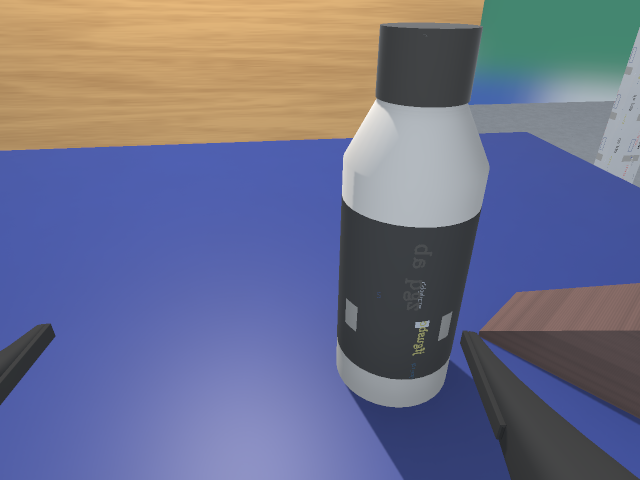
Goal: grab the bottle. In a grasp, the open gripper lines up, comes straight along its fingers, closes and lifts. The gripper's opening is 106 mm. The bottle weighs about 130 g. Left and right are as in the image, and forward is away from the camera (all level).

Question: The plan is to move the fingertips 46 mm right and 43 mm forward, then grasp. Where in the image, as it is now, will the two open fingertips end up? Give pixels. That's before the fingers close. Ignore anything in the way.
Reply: (251, 246) and (558, 250)

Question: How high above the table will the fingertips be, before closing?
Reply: 60 mm

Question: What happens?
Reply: It's held firmly, and lifts cleanly.

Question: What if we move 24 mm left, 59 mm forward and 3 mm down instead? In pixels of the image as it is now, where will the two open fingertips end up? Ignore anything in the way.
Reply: (75, 231) and (352, 235)

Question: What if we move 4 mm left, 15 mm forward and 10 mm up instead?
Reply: (58, 264) and (437, 269)
